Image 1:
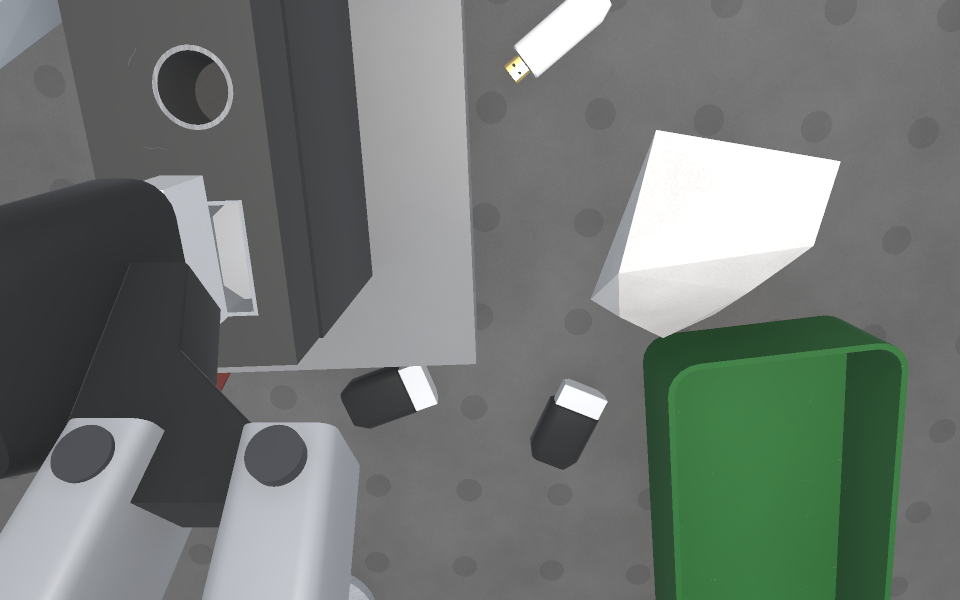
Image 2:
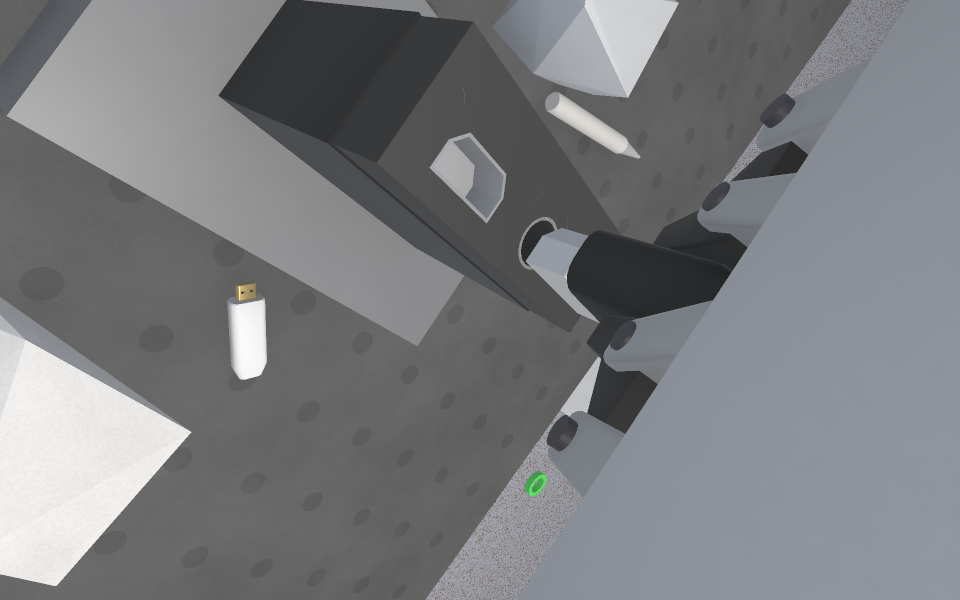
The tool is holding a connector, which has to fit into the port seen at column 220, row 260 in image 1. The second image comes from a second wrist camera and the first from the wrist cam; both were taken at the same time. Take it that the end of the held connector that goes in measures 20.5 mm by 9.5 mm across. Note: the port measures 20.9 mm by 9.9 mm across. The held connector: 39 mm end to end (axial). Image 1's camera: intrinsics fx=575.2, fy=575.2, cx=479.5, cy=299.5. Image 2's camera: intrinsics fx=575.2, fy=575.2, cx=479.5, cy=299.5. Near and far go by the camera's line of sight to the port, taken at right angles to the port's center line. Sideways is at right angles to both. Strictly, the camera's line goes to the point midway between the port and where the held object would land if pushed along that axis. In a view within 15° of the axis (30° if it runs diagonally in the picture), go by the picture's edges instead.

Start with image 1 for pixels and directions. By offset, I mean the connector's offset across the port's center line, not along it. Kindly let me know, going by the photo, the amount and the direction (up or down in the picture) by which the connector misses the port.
Up, 4 mm
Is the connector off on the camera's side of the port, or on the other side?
the camera's side
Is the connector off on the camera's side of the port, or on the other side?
the camera's side
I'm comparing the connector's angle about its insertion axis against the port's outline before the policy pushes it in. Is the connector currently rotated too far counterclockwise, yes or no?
No.
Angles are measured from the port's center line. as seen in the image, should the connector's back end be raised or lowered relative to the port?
it should be raised.
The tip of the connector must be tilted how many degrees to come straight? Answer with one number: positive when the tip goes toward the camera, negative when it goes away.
-4°
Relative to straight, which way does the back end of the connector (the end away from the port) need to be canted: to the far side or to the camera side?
Camera side
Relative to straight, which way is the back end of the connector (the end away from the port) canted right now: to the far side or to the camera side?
Far side
